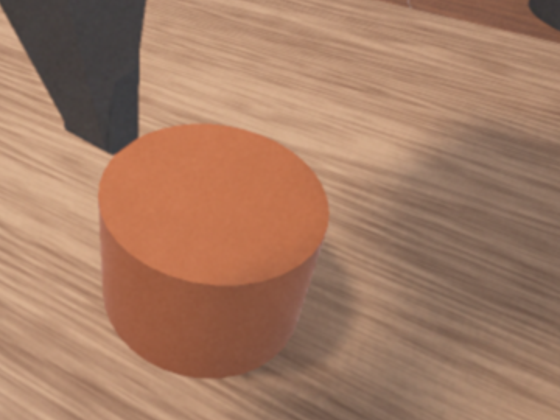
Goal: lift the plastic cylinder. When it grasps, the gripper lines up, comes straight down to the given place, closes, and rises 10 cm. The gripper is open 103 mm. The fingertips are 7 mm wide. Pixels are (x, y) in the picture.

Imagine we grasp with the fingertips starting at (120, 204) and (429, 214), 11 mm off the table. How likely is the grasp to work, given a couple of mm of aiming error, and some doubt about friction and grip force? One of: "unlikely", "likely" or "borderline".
unlikely
